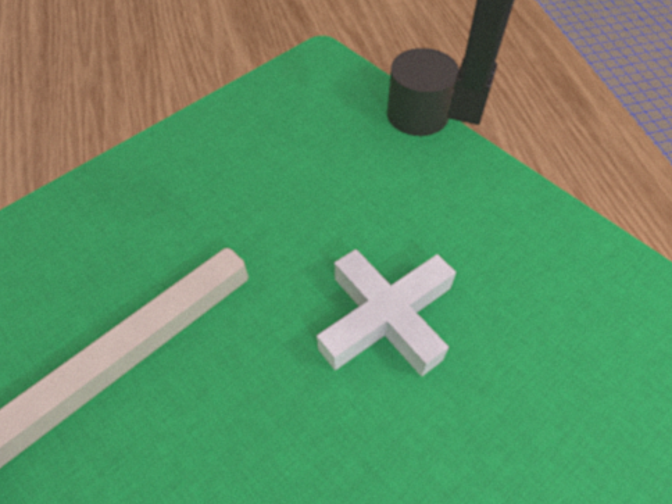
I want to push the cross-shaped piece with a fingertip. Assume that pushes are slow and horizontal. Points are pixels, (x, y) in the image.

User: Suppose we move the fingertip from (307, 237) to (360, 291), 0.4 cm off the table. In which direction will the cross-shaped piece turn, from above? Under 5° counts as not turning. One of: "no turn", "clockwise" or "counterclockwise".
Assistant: no turn
